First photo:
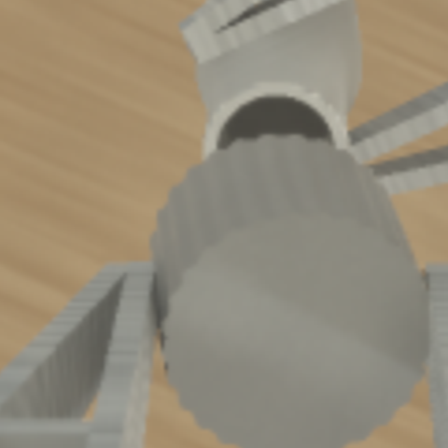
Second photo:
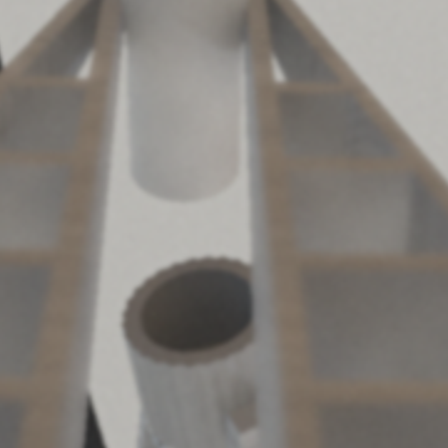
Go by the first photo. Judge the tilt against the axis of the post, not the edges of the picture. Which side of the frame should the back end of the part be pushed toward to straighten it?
Left
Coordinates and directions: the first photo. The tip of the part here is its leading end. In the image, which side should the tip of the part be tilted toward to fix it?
Right
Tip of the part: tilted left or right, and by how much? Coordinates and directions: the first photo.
Left by 6.5°
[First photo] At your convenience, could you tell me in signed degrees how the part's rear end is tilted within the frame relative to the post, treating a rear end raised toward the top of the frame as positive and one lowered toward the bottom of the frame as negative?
-7.4°
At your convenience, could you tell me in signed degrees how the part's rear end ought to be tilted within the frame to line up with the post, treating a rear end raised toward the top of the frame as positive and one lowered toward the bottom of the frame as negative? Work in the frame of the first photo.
+7.4°
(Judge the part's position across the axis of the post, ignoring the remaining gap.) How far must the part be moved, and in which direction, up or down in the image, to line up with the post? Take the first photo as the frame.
1.7 mm up
